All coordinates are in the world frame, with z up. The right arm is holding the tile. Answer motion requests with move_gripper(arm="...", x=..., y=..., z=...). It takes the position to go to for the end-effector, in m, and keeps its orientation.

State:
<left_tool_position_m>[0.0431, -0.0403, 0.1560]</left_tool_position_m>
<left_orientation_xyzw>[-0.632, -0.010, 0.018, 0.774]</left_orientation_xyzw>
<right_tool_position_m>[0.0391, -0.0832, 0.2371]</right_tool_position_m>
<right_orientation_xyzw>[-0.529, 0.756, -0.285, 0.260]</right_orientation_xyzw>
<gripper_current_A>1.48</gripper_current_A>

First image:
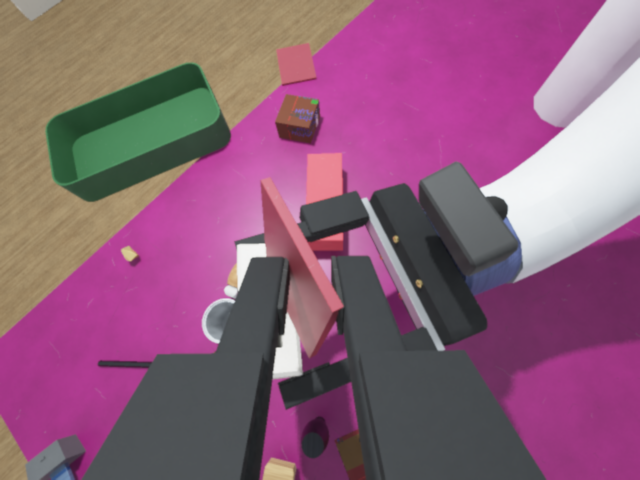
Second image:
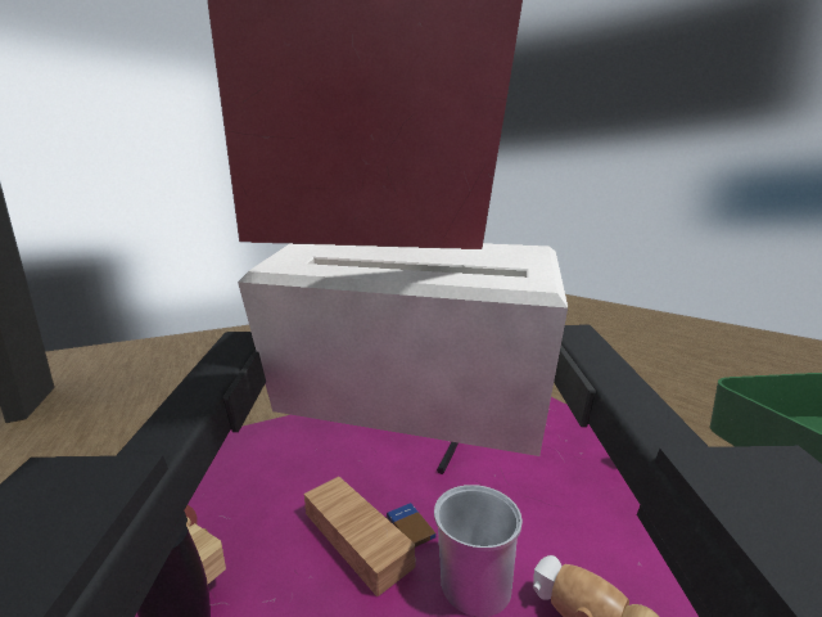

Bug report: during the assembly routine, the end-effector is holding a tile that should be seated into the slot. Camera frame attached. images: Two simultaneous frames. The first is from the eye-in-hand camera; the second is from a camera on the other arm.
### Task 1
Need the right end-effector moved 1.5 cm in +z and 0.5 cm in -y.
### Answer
move_gripper(arm="right", x=0.0391, y=-0.0882, z=0.2521)
